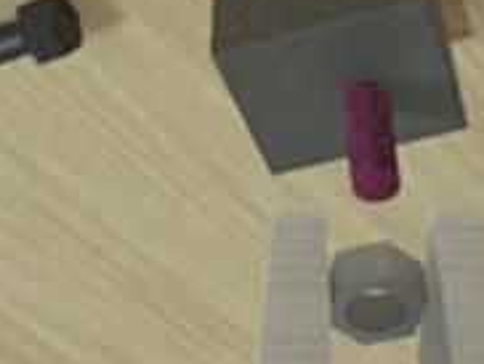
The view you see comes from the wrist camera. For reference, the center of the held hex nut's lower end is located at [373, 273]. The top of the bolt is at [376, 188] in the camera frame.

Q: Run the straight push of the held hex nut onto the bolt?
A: No. Swing the held hex nut's rear end 5° to the far side, pivoting on its leading end. Shift the held hex nut 1.4 mm right. Then push it straight on.
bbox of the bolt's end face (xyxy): [351, 171, 401, 204]
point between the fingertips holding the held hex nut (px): [374, 286]
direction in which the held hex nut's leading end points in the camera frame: [0.00, -0.54, 0.84]
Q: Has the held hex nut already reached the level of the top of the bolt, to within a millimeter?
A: no
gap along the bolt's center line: 11.5 mm
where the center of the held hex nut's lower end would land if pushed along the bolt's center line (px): [364, 189]
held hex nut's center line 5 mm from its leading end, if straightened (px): [377, 314]
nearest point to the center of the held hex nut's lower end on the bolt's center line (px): [386, 272]
